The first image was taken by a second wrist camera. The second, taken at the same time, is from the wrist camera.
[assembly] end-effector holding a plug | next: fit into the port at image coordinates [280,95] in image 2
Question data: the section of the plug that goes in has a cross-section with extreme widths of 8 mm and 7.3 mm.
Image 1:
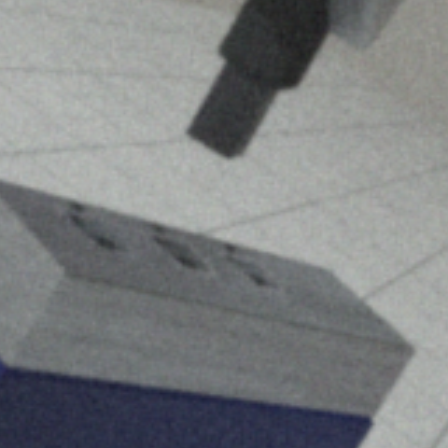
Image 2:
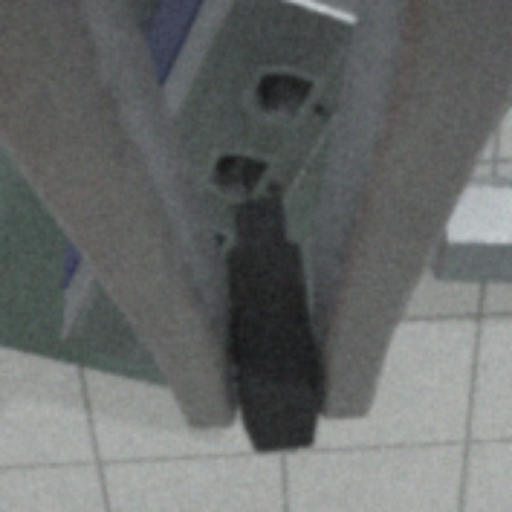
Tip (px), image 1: (214, 145)
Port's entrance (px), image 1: (101, 234)
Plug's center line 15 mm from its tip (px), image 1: (266, 53)
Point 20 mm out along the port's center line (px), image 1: (180, 111)
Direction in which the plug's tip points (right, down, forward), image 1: [-0.50, 0.87, 0.05]
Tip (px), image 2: (258, 216)
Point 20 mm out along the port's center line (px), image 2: (286, 182)
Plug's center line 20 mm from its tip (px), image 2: (268, 309)
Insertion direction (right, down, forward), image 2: [-0.05, -0.74, 0.68]
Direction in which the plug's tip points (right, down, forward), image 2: [-0.09, -0.71, 0.70]
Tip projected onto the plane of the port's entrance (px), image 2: (254, 143)
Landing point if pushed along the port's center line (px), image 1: (150, 246)
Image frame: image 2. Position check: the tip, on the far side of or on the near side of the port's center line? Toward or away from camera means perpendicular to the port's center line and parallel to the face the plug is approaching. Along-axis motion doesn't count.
Far side
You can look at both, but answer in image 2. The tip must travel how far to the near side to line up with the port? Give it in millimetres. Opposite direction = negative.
9
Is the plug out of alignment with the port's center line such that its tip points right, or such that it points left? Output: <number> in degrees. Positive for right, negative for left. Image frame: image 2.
-2
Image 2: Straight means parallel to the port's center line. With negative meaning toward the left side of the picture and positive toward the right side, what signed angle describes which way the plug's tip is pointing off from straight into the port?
-2°
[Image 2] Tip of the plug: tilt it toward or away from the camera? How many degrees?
Toward, 2°
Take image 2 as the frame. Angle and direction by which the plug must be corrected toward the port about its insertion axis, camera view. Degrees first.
27° clockwise
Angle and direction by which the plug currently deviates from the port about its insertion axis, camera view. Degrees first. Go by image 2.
27° counterclockwise
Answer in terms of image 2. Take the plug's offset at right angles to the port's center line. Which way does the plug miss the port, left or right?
left
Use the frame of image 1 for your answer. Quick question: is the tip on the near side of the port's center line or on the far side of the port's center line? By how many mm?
Far side, 8 mm
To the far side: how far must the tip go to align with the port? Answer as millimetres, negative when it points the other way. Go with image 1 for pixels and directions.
-8
